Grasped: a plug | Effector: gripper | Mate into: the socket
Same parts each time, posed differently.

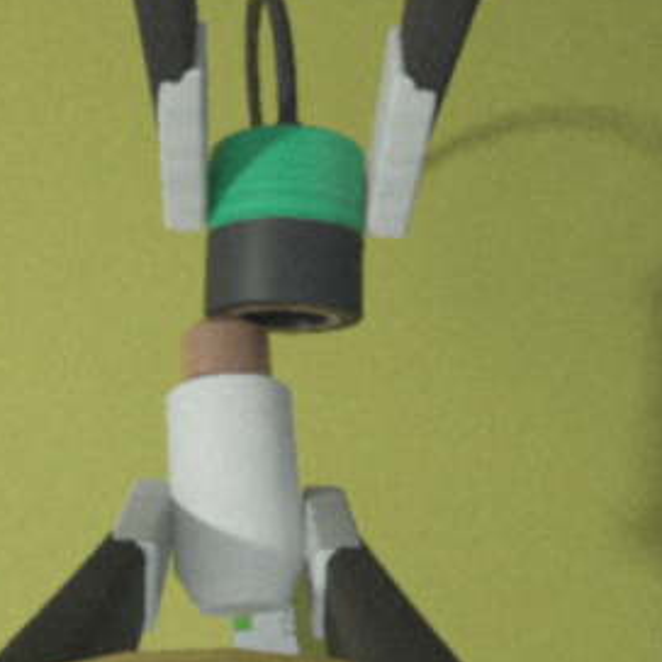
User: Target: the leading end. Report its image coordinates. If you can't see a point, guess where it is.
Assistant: [224, 327]
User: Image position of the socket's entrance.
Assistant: [282, 319]
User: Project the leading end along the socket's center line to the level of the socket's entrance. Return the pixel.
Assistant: [224, 319]
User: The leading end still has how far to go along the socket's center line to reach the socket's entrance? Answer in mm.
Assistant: 1.6 mm

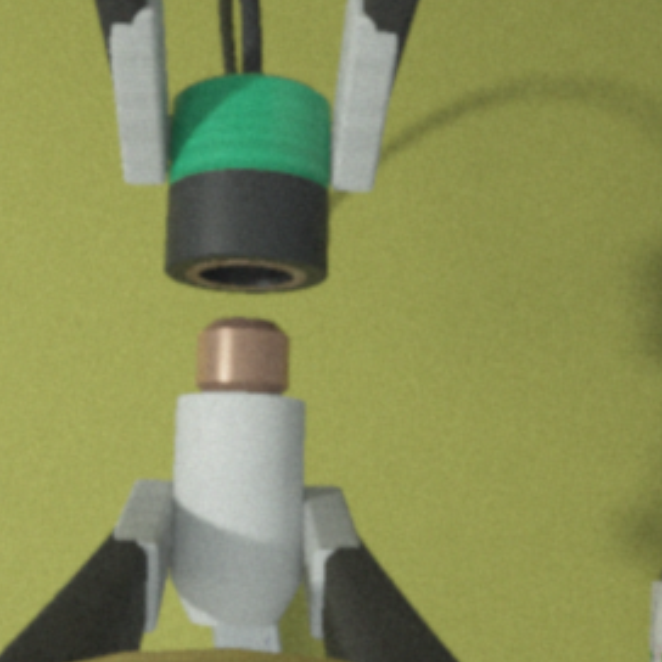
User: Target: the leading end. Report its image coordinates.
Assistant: [244, 323]
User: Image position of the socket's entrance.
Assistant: [245, 276]
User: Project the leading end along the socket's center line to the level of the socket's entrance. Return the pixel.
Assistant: [245, 276]
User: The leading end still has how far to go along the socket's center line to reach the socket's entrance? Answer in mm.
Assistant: 8.6 mm

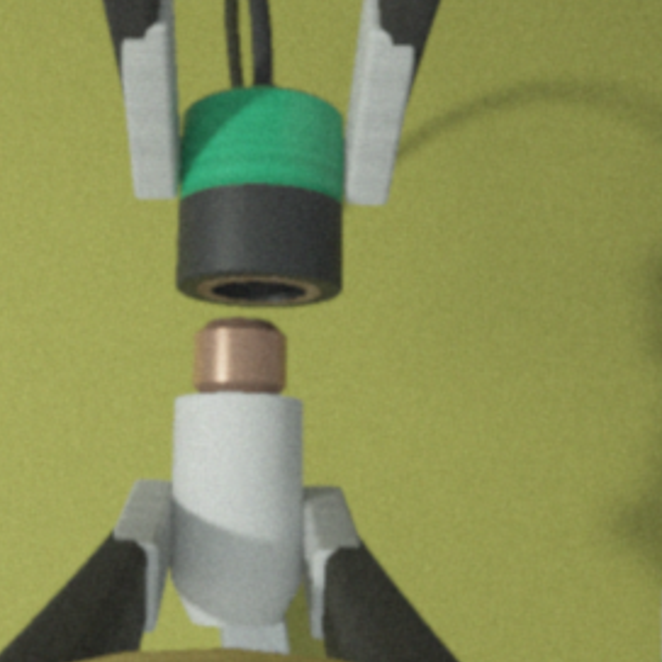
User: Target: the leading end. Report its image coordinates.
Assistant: [240, 323]
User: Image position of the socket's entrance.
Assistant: [258, 291]
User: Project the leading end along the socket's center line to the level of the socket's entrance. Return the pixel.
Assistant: [241, 293]
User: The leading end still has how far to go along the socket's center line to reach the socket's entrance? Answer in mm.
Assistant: 5.4 mm

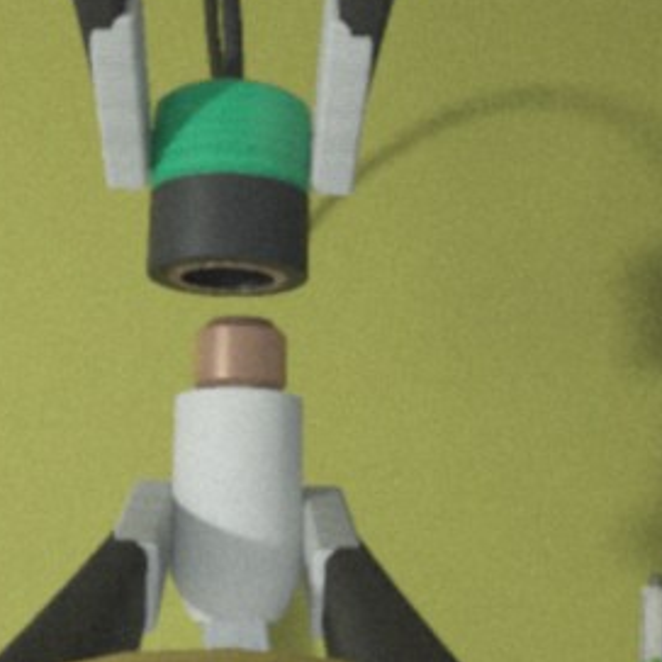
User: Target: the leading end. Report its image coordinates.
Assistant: [240, 323]
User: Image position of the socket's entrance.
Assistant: [227, 279]
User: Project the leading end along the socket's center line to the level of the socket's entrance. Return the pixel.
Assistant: [242, 279]
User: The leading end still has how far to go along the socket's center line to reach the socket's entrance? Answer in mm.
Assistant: 8.2 mm

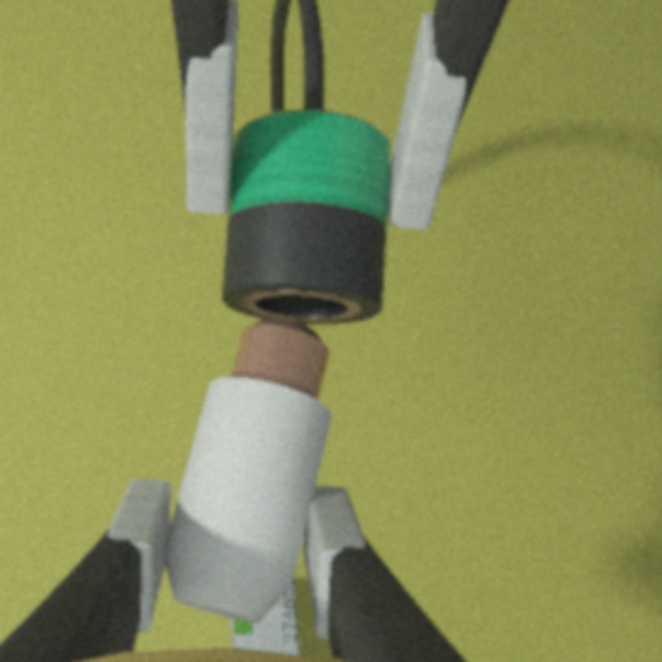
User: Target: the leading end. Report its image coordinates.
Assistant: [288, 330]
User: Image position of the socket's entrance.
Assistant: [301, 306]
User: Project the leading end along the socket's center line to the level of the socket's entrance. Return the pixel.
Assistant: [290, 307]
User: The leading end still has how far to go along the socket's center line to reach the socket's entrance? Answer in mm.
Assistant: 4.4 mm

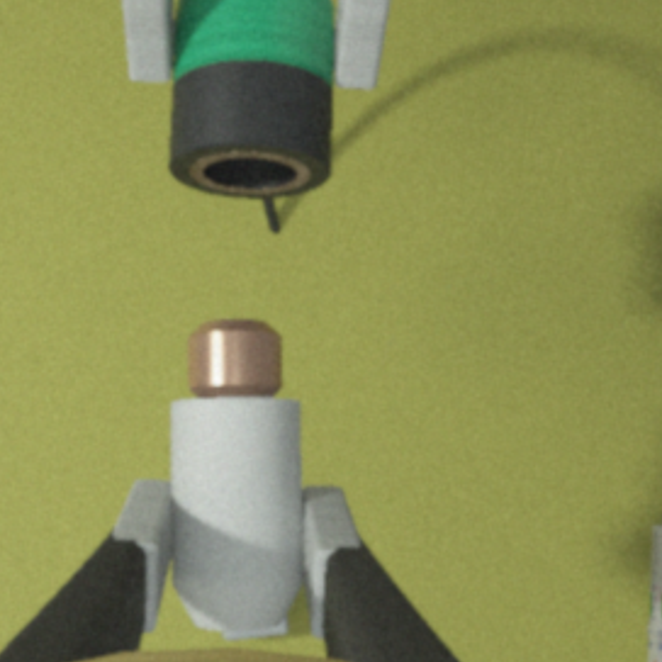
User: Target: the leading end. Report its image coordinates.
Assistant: [234, 323]
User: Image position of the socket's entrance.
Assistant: [249, 174]
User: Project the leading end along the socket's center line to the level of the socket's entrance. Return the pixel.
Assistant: [240, 173]
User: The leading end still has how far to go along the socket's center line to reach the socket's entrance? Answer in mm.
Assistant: 27.8 mm

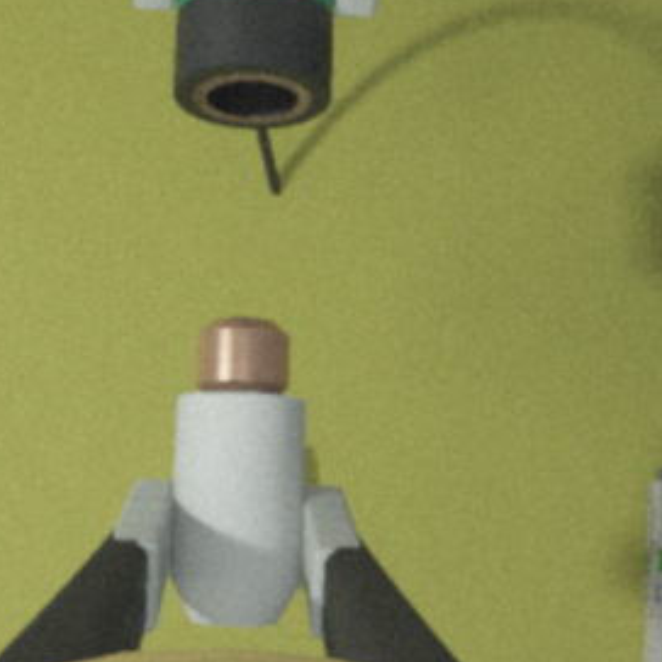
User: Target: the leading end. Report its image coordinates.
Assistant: [244, 323]
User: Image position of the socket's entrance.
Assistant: [252, 99]
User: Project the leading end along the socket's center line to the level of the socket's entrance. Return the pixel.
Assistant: [251, 99]
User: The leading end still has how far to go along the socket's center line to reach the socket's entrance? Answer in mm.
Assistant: 42.3 mm

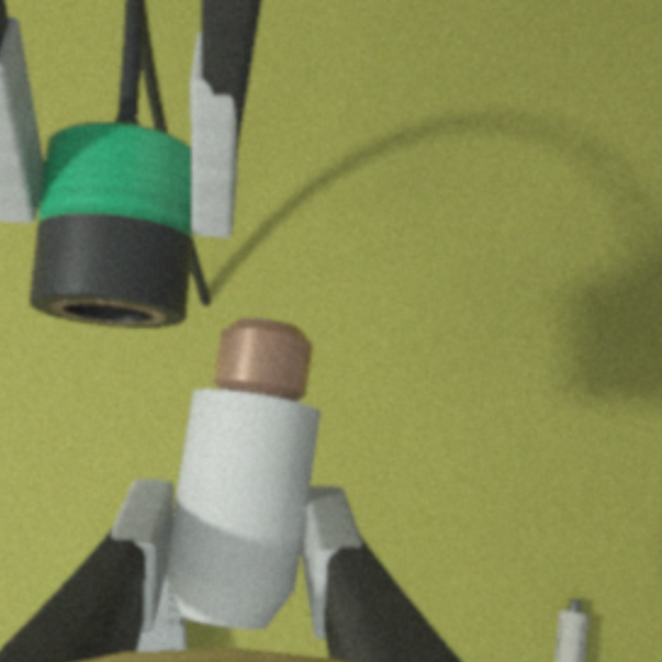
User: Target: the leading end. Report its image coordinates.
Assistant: [269, 325]
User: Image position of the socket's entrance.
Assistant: [108, 313]
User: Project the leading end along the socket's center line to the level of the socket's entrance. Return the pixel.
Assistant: [269, 315]
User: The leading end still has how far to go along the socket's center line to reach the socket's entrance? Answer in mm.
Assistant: 1.9 mm
